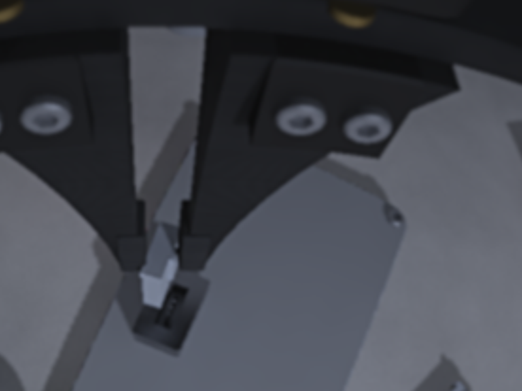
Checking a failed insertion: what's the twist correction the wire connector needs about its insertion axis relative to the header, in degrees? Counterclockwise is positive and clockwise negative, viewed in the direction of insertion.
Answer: -5°

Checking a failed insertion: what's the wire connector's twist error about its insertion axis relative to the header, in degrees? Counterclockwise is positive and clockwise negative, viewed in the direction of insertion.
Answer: 5°

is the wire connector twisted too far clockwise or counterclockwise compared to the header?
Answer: counterclockwise

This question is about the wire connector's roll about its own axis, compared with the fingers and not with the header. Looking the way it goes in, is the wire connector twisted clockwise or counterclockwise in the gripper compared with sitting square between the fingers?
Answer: It's twisted clockwise in the gripper.

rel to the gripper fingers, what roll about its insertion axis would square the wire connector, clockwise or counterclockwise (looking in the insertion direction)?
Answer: counterclockwise

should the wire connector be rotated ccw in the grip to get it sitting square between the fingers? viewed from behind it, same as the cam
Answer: yes

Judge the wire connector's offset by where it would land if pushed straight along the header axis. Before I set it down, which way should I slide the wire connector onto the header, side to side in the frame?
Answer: Right

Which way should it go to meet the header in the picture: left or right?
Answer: Right

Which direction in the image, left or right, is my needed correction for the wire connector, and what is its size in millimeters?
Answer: Right, 3.3 mm

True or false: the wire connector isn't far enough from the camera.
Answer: False

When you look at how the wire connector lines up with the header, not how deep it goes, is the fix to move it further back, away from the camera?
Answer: No

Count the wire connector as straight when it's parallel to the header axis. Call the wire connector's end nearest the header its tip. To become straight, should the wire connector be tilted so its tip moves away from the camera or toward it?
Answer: It should be tilted so its tip moves away from the camera.
